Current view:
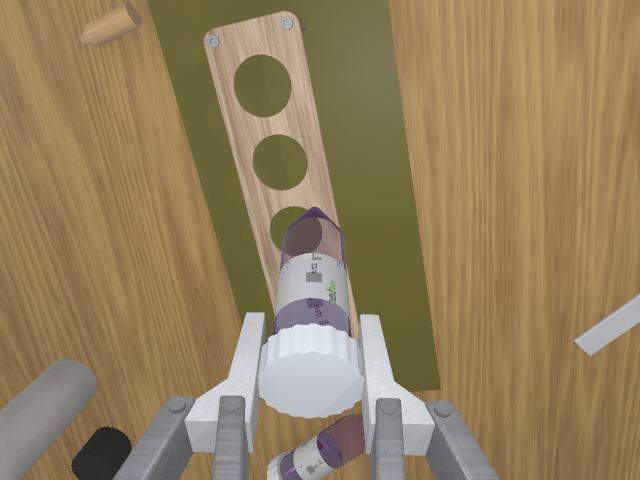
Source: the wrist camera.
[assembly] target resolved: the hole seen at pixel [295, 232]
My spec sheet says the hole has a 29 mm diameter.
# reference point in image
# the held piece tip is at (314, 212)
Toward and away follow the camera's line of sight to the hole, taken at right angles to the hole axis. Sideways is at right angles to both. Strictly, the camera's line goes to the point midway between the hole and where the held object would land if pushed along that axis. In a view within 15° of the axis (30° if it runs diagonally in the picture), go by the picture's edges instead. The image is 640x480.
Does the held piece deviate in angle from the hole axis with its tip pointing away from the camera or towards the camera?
towards
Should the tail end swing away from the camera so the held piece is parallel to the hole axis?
no
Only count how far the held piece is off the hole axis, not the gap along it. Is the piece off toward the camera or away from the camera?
toward the camera
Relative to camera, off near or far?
Near
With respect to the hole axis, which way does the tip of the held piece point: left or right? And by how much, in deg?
14° left
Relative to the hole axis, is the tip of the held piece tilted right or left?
left
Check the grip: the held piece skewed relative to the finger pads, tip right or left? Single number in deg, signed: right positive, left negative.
0
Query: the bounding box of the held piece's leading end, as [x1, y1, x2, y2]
[307, 206, 321, 218]
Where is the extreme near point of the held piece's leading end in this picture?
(317, 207)
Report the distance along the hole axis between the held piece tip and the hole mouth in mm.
14.7 mm
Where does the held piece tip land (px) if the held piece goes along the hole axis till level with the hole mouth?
(318, 204)
